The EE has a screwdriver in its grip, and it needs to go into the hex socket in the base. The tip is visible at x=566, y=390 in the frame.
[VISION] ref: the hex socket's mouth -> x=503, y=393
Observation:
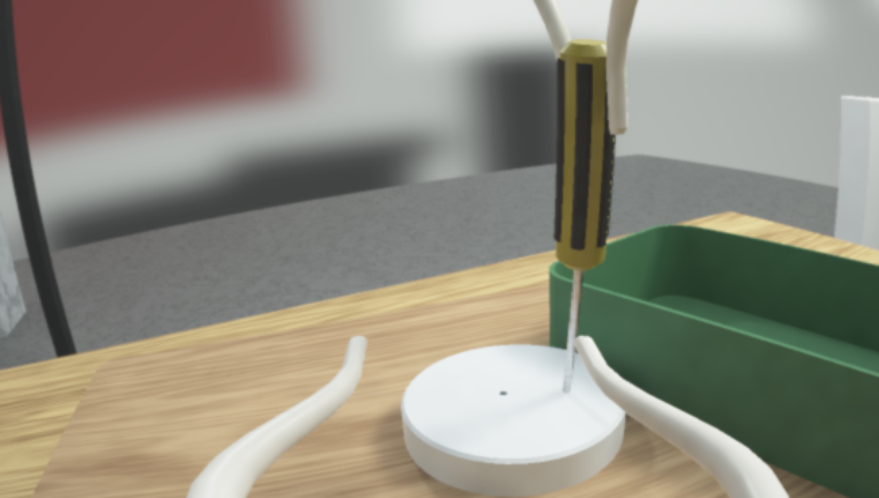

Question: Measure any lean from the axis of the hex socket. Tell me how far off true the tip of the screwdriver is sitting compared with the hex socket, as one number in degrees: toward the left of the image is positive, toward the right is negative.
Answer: 3°
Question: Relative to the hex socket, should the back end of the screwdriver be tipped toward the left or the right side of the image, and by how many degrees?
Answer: Toward the left side, 3 degrees
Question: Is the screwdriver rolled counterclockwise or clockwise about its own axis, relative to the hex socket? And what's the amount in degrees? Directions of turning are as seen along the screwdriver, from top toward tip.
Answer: Hard to tell from this view: probably between 7° clockwise and 64° counterclockwise. A closer look or another angle would help.
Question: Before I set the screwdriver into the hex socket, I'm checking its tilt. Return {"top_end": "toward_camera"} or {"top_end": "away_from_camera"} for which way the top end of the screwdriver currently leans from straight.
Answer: {"top_end": "toward_camera"}
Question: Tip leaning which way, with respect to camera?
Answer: Away from the camera.
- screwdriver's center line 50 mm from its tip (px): x=577, y=287
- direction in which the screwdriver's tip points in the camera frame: [0.09, 0.84, 0.53]
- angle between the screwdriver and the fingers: 14°
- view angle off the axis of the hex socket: 60°
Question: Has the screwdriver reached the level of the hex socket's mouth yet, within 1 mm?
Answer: yes
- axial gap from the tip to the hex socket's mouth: 0 mm
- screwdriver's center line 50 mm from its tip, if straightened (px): x=568, y=273
